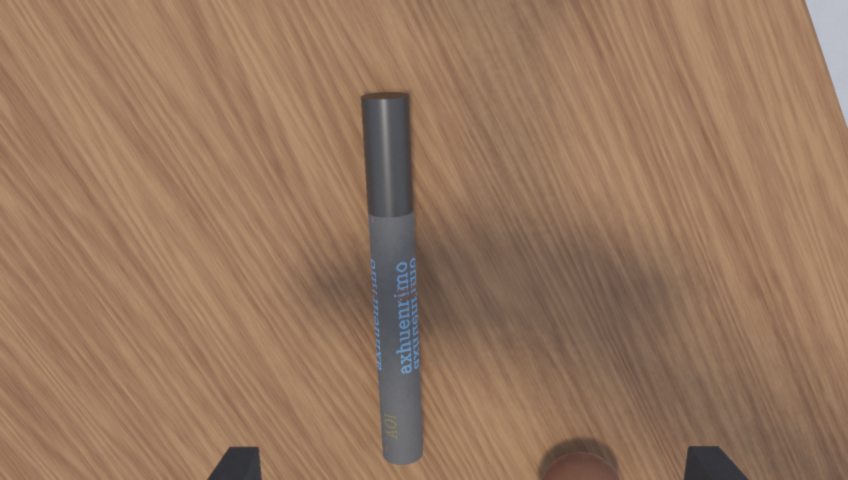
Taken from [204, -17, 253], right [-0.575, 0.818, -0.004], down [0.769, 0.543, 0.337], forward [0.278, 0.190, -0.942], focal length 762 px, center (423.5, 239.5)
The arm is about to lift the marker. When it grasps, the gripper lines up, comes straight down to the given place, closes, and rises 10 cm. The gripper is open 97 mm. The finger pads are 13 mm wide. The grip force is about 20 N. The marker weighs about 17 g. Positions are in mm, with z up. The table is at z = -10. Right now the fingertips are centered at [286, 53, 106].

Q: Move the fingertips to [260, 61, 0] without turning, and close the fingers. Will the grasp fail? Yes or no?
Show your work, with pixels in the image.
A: Open fingertips: [378, 240] and [654, 240]
Their height above the table: 10 mm
Way in: a finger hits the marker at [377, 230].
Answer: Yes
